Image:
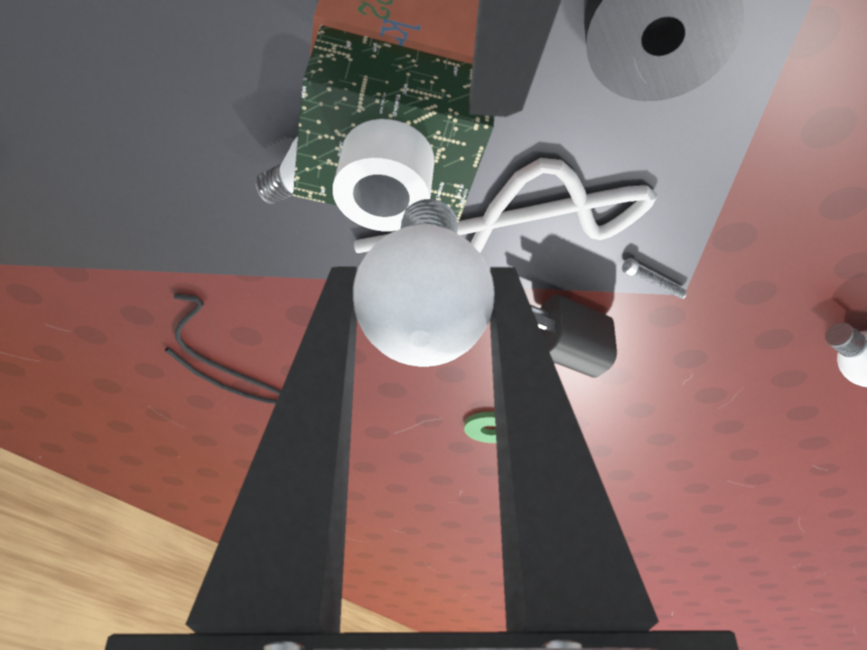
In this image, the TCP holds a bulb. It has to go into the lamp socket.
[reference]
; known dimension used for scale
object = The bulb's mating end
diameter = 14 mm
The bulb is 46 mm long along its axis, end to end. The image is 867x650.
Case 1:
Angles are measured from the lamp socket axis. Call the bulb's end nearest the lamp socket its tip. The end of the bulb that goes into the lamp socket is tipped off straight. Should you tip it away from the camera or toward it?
toward

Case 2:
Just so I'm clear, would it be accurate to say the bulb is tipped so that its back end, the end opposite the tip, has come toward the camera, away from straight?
Yes

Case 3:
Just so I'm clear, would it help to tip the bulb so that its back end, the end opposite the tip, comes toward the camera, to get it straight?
No

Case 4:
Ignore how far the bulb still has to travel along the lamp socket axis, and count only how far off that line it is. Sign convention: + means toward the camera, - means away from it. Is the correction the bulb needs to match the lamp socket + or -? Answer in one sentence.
The correction is -.

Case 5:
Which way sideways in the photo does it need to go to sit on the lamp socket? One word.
left
